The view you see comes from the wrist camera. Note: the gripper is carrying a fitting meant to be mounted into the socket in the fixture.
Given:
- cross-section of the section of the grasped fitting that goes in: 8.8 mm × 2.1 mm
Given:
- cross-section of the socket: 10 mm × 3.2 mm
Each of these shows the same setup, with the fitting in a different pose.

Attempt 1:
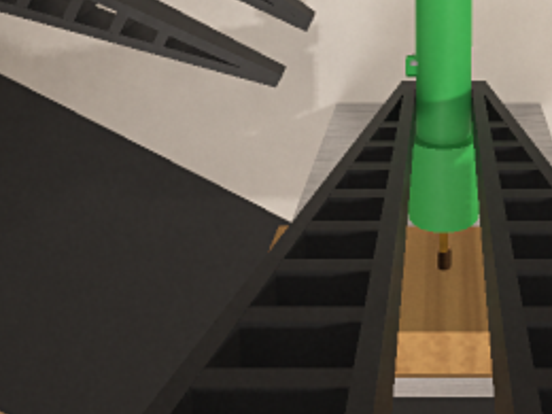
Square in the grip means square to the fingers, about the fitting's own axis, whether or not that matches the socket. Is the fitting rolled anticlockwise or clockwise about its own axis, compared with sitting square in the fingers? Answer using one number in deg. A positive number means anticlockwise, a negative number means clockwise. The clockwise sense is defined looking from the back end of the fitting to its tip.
0
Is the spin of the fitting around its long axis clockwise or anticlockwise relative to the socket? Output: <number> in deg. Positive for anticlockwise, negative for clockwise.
0
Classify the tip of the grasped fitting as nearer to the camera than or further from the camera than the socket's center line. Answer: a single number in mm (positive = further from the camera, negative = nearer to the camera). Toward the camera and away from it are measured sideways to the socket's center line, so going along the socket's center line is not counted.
0.0
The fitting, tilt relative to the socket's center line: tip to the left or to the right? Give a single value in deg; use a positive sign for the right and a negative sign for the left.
0
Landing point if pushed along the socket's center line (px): [443, 257]
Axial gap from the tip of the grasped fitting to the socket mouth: 3.9 mm

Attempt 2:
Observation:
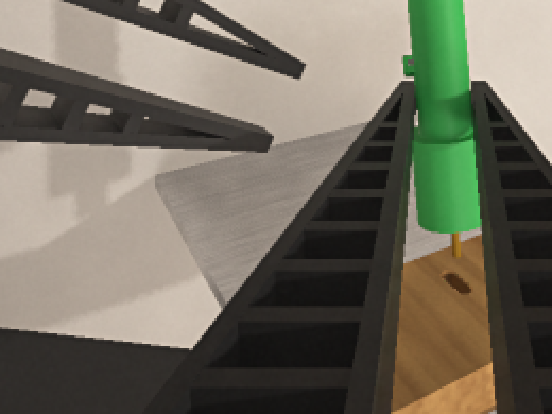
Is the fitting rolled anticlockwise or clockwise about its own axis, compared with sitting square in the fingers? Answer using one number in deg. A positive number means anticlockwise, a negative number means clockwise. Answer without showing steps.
2
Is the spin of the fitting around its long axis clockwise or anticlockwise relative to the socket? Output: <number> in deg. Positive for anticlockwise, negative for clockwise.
-31
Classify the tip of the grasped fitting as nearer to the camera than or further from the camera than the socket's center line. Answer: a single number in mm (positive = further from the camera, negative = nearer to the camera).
0.0
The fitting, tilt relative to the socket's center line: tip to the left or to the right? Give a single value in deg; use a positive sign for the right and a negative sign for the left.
4
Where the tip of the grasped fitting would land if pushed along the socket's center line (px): [456, 281]
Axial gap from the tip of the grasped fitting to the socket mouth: 8.3 mm

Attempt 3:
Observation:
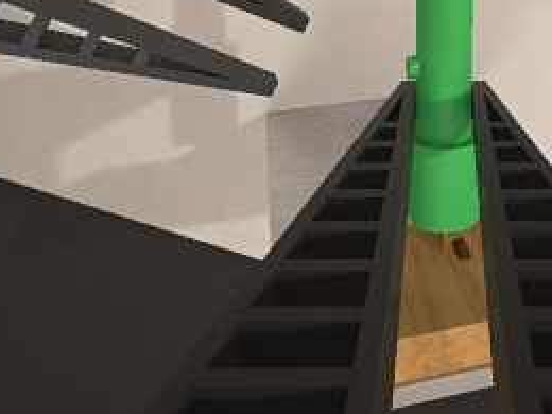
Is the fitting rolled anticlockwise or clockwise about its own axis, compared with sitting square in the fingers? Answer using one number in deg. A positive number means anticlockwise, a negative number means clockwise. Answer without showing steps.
10
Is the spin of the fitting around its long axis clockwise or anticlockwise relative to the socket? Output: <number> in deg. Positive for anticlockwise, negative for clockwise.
-5
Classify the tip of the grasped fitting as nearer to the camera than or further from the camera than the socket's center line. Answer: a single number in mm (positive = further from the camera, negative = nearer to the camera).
1.8
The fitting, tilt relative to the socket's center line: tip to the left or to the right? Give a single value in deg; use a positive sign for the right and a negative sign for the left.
-2
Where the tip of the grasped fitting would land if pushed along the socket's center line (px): [442, 243]
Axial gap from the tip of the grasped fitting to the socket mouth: 0.2 mm

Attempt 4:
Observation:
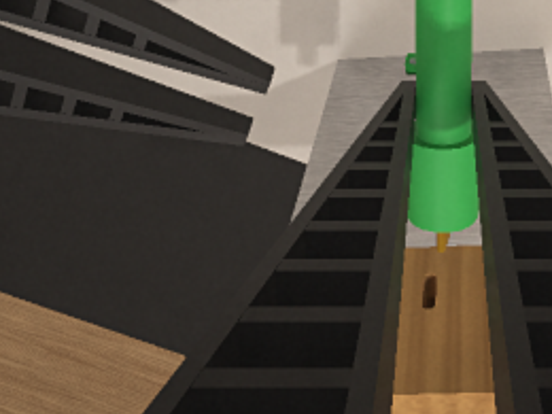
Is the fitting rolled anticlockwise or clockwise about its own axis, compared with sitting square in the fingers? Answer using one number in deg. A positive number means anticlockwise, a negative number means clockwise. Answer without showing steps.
-11
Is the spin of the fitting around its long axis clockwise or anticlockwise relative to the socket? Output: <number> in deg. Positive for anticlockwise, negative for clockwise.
-9
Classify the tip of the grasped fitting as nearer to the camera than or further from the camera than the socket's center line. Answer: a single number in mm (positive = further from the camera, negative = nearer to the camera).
2.0
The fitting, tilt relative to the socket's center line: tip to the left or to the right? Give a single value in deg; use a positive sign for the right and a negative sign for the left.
-6
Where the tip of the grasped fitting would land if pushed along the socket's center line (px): [447, 280]
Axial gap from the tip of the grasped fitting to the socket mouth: 13.0 mm

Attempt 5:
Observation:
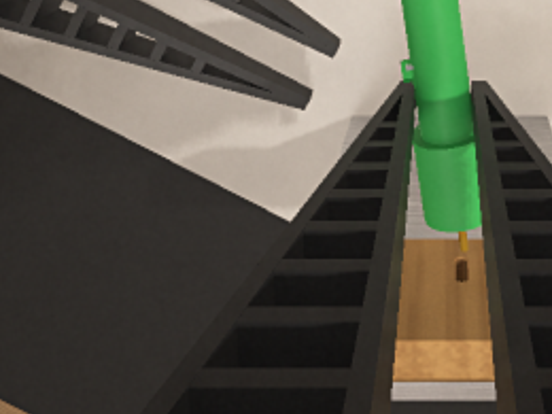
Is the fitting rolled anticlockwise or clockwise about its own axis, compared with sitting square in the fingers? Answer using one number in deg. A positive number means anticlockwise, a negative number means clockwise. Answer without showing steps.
3
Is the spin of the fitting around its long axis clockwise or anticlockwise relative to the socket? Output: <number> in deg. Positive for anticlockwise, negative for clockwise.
3
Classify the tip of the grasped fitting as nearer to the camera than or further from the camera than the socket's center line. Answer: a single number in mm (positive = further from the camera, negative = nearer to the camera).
-10.8
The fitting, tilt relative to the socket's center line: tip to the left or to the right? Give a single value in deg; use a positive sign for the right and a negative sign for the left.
8
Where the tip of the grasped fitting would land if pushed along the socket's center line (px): [463, 295]
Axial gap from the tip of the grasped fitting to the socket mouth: 14.5 mm

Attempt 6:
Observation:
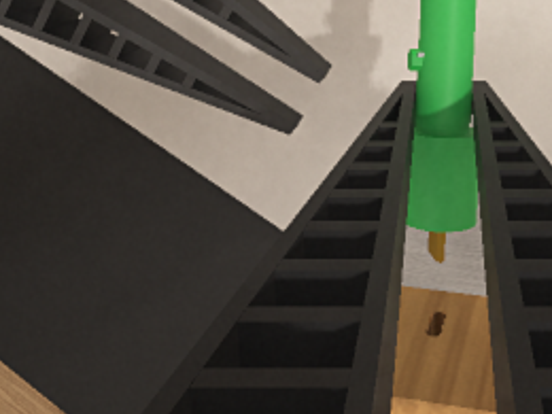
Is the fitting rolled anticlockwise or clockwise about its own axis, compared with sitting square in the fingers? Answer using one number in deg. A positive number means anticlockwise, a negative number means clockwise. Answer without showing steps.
16
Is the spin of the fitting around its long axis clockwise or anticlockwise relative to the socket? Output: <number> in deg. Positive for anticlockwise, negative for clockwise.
27
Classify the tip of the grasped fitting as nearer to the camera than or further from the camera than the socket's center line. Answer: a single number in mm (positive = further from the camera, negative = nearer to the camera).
-5.9
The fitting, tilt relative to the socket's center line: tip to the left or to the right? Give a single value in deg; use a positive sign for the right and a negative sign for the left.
-2
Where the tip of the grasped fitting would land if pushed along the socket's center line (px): [434, 338]
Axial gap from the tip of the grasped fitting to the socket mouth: 20.1 mm

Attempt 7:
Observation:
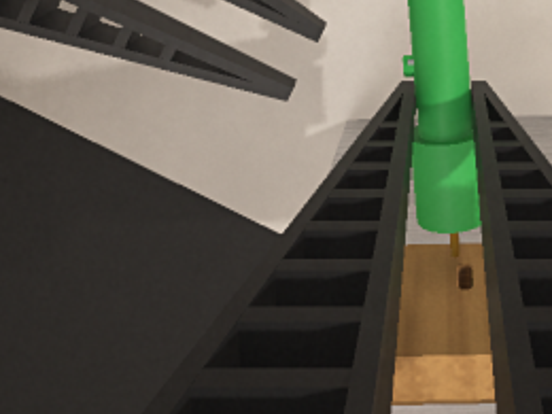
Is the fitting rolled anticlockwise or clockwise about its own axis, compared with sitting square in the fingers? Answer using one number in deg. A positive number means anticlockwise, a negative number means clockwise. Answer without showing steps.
0
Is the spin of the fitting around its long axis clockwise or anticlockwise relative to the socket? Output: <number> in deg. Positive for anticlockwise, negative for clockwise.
0
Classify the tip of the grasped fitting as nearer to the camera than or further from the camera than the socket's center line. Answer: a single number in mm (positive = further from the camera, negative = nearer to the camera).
4.0
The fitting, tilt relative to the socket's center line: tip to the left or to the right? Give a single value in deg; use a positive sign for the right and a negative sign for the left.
3
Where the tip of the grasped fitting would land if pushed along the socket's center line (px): [455, 266]
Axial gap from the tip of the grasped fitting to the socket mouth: 4.5 mm

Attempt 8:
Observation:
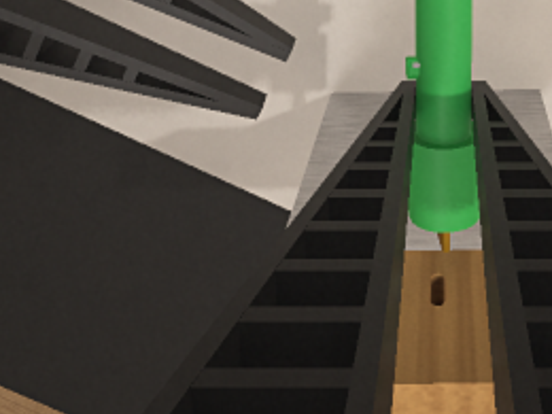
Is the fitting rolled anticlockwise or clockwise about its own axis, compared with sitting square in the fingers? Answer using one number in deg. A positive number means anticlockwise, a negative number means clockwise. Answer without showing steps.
10
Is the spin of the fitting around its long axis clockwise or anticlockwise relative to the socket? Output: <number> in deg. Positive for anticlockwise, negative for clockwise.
10
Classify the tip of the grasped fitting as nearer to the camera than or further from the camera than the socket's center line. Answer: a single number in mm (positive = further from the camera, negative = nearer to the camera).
8.0
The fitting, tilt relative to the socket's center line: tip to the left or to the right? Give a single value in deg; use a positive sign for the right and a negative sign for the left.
-1
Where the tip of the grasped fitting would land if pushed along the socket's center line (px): [444, 265]
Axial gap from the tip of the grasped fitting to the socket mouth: 6.6 mm
